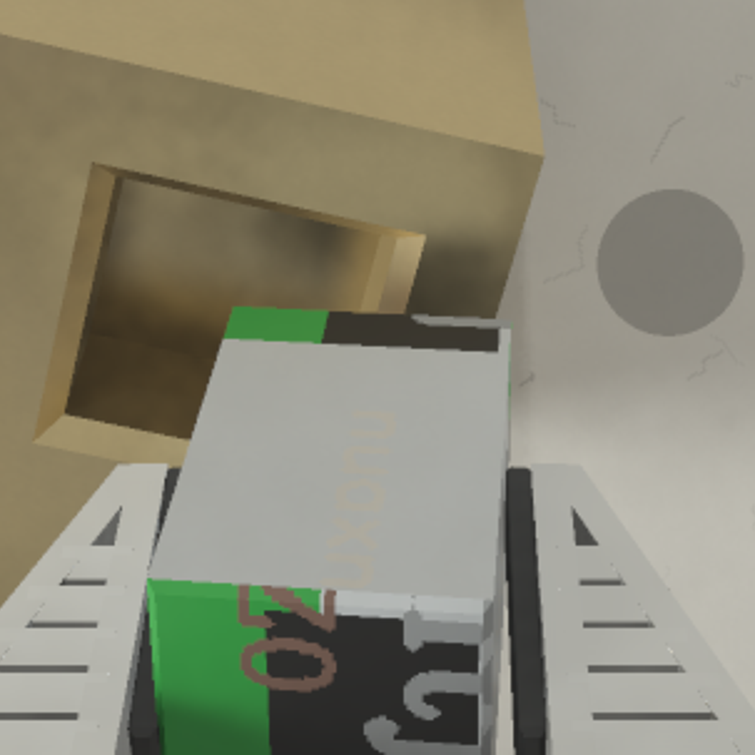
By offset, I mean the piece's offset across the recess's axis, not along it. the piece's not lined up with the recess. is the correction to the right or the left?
to the left
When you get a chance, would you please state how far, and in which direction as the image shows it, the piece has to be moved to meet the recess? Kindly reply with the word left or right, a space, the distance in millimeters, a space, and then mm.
left 13 mm
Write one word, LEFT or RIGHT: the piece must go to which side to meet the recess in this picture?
LEFT
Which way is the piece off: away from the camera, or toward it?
away
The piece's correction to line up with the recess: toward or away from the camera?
Toward
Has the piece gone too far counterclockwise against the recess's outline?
Yes
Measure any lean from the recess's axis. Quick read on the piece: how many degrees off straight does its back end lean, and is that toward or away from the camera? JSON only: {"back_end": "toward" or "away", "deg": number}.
{"back_end": "away", "deg": 2}
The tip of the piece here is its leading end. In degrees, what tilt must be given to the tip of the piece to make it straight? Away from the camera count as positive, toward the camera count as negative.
+2°
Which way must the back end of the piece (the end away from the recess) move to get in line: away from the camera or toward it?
Toward it
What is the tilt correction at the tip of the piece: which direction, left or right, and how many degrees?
Left, 5°
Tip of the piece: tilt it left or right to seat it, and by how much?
Left by 5°
